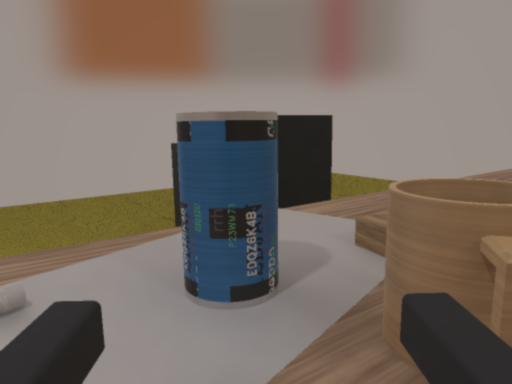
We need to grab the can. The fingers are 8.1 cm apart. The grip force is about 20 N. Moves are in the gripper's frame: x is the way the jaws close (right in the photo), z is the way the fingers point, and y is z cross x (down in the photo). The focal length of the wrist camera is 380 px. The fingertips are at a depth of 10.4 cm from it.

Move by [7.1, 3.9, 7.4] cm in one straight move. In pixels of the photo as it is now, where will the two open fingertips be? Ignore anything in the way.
[316, 318] and [482, 314]

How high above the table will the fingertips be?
2.2 cm

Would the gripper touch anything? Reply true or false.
true
